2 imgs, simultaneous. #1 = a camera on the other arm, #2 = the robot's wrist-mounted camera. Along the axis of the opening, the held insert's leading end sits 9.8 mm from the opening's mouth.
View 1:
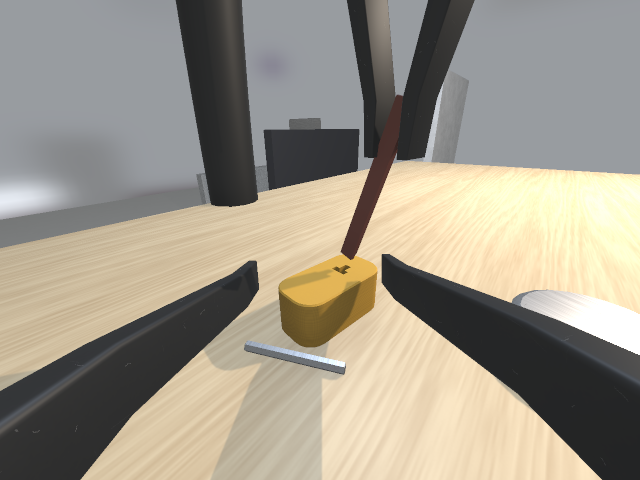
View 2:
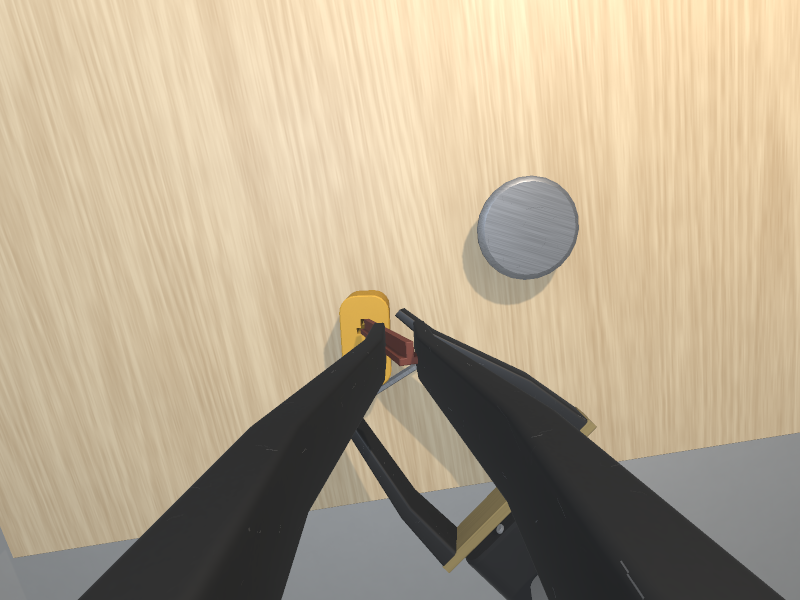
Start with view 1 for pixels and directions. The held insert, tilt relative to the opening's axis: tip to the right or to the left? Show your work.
Tip at x=349, y=254
50 mm back along its center line: x=380, y=175
If it were straight, that would be at x=353, y=169
The difference has a component of 26.7 px to the right
At about 1.96 px/mm, that's 26.7 / 1.96 = 13.6 mm
Its rear end leans asin(13.6 / 50) = 16° that way, so its tip points to the left
Final answer: Left
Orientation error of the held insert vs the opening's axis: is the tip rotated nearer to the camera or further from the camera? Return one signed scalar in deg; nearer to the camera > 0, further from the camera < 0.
-7
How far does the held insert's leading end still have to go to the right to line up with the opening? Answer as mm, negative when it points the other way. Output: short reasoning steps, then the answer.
Tip at x=349, y=254, opening at x=343, y=268
Gap along the axis ≈ 9.8 mm
Pushed straight in, it lands at x=349, y=268
Its miss has a component of 6.3 px to the right
Scale that way ≈ 1.62 px/mm
Offset = 6.3 / 1.62 = 3.9 mm
Final answer: -3.9
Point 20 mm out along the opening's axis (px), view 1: x=343, y=238
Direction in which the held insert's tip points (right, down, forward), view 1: [-0.25, 0.83, 0.50]
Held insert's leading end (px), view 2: x=366, y=325
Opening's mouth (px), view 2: x=364, y=326
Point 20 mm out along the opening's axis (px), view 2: x=360, y=334
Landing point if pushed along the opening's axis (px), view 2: x=368, y=322
